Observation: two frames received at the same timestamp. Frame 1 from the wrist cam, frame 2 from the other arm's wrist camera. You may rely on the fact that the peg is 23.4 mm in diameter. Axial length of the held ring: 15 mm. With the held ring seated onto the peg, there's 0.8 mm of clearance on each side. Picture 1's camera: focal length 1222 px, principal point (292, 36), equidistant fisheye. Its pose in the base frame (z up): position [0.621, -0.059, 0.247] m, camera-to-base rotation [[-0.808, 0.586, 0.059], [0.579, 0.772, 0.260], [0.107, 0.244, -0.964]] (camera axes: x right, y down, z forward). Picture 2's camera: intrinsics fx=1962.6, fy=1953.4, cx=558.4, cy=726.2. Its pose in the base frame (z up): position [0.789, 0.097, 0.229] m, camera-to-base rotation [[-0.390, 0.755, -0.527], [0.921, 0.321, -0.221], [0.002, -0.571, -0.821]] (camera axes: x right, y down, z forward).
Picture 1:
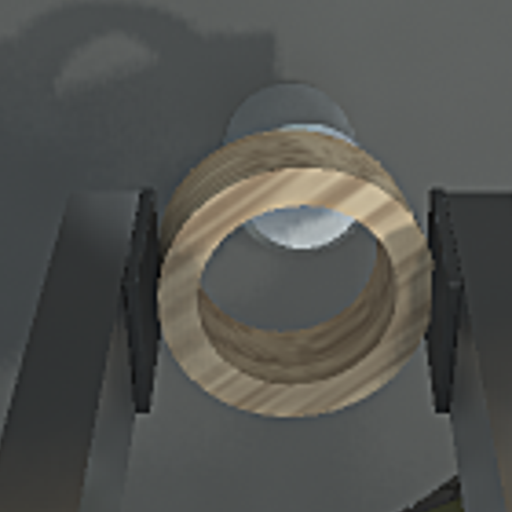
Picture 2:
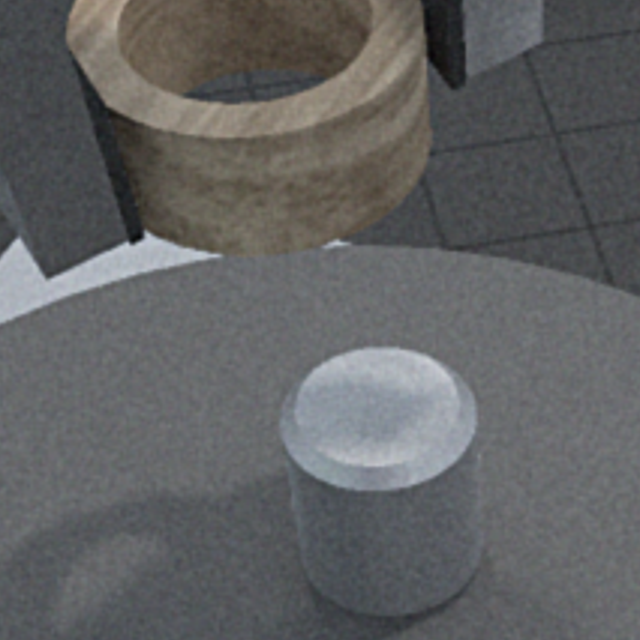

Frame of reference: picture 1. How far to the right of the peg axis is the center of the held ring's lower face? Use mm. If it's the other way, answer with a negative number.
-4.9
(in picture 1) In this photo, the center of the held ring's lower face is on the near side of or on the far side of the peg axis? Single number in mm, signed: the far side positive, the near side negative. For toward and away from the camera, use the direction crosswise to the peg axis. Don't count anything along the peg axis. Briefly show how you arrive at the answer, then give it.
Picture 1: leading end at (286, 250), peg at (304, 194)
Picture 2: leading end at (263, 145), peg at (377, 405)
Let g be the gap along the axis, d the offset away from picture 1's camera, and s the offset to the right in picture 1
s ≈ -4.9 mm
In picture 1 it looks 6.4 mm out along the axis: 0.38 g + 0.92 d + 0.03 s = 6.4
In picture 2 it looks 27.6 mm out along the axis: 0.7 g - 0.56 d + 0.45 s = 27.6
Solving: g = 36.3 mm, d = -7.9 mm
Answer: -7.9
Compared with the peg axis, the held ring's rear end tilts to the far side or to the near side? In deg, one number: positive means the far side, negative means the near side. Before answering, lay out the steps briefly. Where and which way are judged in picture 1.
If it were straight, the held ring would be seen about 25° from end-on
It's seen about 25° from end-on
Its rear end leans 25 - 25 = 0°
Answer: 0
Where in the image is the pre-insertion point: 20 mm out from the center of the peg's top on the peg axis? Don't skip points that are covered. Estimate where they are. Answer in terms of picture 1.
(320, 243)
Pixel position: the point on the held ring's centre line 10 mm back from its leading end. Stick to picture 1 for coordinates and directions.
(294, 282)
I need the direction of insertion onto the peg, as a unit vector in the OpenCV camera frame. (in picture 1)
[-0.11, -0.24, 0.96]
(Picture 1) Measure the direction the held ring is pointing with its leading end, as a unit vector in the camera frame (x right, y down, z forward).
[-0.11, -0.24, 0.96]
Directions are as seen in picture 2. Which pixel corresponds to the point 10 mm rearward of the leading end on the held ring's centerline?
(251, 63)
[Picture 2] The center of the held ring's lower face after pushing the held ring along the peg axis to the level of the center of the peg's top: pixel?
(300, 393)
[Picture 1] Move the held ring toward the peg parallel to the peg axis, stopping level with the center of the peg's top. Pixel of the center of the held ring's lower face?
(263, 159)
